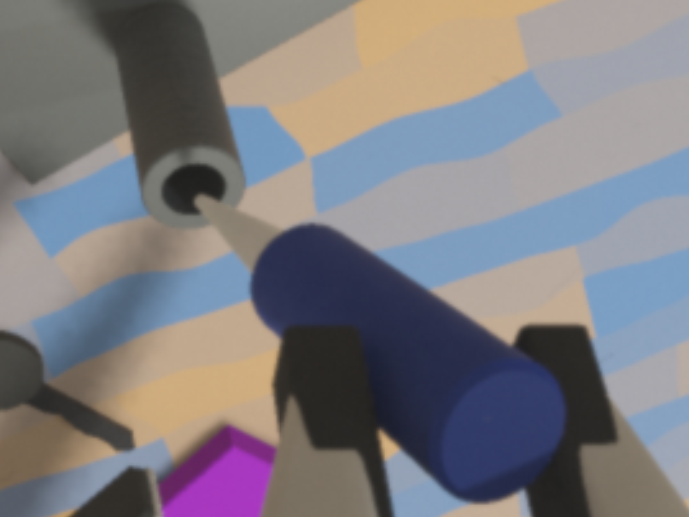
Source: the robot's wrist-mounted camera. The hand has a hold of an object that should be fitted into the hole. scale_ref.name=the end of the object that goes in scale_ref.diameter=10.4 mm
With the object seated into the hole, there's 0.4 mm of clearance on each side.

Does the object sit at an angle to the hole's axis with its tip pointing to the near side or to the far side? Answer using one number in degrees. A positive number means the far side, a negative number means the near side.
21
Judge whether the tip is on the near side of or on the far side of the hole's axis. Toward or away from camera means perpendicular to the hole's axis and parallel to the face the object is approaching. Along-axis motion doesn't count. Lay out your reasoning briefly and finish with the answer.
Tip at (200, 200), hole at (193, 189)
Gap along the axis ≈ 8.1 mm
Pushed straight in, it lands at (194, 171)
Its miss has a component of 17.8 px to the near side
Scale that way ≈ 4.63 px/mm
Offset = 17.8 / 4.63 = 3.8 mm
Answer: near side
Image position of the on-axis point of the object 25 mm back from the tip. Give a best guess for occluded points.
(254, 241)
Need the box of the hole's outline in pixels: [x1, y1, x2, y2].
[161, 163, 226, 215]
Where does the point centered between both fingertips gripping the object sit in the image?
(430, 354)
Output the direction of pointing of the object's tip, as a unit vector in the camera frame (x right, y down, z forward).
[-0.22, -0.36, 0.91]
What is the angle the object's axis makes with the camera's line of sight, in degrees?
23°
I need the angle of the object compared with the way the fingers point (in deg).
32°
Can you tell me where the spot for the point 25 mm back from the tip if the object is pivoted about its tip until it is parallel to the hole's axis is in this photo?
(223, 303)
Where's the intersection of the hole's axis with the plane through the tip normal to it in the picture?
(200, 219)
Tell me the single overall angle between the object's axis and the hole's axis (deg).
25°
